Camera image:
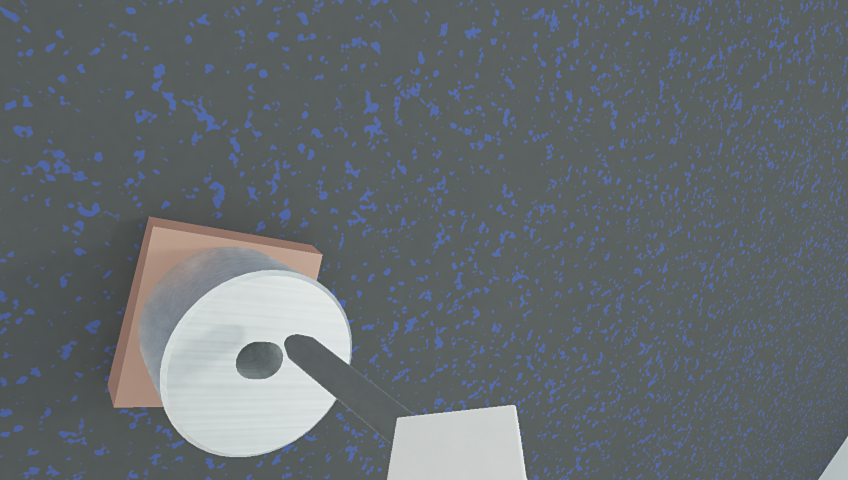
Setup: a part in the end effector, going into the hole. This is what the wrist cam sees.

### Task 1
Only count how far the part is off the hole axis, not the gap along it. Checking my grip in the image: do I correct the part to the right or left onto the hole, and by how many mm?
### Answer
Left, 4.2 mm
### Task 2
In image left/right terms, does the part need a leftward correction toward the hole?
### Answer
Yes
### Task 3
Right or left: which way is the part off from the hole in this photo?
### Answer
It's off to the right.
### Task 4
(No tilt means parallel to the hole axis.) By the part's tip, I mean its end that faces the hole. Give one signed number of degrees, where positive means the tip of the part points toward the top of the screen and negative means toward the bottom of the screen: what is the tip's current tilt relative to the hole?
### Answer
14
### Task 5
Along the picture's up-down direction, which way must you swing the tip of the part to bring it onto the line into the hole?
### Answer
Downward
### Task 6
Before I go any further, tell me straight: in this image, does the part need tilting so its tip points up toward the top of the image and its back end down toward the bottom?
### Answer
No
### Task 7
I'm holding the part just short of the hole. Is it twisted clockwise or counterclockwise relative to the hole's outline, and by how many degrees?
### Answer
Counterclockwise, 6 degrees.
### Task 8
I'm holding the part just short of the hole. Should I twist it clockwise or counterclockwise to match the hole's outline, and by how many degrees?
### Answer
Clockwise, 6 degrees.
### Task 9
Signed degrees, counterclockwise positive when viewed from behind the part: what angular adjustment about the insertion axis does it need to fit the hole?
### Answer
-6
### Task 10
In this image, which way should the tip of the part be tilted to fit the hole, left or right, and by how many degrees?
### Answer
Right, 14 degrees
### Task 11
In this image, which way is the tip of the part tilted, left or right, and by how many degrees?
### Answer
Left, 14 degrees
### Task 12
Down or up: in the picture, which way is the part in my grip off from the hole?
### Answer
up
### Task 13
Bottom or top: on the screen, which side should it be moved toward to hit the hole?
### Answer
bottom
